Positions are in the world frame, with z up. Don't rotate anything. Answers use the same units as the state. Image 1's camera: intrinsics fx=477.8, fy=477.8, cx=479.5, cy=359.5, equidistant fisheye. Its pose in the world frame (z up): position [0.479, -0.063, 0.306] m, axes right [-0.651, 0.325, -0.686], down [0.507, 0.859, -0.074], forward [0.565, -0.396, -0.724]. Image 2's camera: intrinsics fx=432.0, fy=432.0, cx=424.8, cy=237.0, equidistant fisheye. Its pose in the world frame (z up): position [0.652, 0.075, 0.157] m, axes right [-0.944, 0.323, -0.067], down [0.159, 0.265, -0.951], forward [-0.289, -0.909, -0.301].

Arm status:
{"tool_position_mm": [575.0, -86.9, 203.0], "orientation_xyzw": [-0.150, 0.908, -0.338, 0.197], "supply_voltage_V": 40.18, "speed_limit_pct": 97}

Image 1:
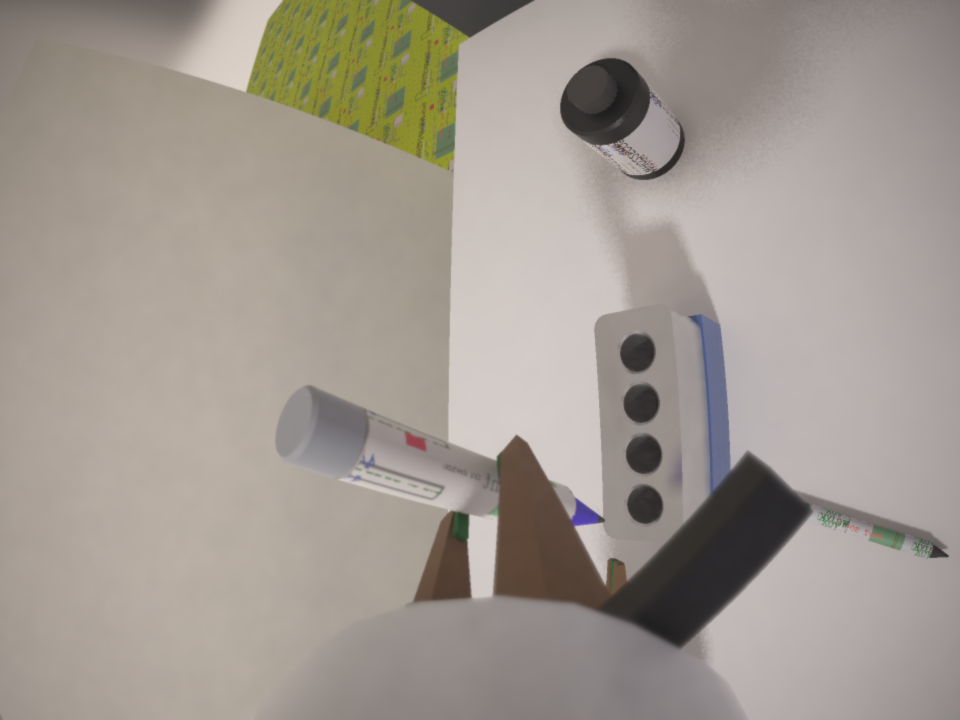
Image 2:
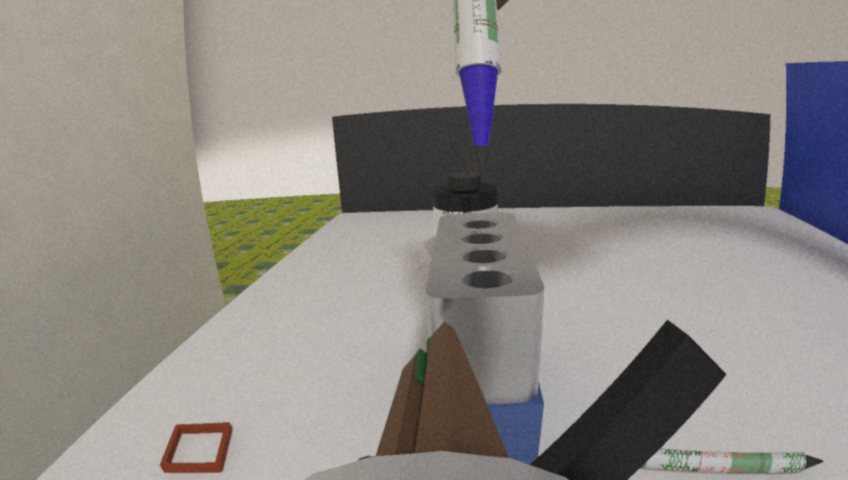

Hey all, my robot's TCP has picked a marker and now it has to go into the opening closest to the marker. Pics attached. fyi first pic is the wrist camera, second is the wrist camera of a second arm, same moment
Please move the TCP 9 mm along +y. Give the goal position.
[575.0, -77.9, 203.0]
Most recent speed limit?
97%
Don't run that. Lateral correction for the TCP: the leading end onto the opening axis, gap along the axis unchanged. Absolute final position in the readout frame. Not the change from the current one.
[574.9, -85.9, 203.0]
